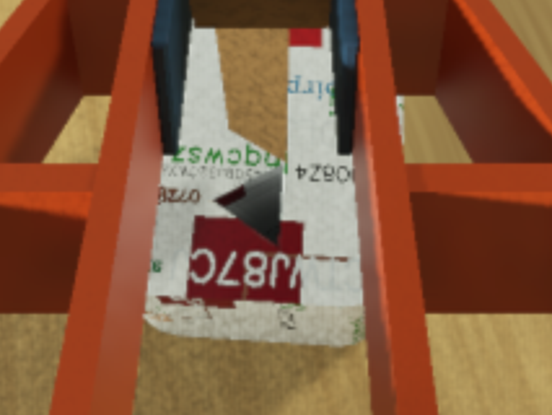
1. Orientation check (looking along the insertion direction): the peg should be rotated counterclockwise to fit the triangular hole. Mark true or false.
False
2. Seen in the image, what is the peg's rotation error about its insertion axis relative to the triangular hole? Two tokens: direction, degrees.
anticlockwise 4
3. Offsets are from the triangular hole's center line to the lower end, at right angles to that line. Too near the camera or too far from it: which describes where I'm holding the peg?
Too far from it.
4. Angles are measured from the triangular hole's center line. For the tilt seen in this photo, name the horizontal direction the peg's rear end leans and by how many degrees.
Right, 2°
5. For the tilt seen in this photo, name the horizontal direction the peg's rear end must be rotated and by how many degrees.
Left, 2°
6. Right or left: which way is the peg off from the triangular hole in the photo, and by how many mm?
Right, 3.5 mm
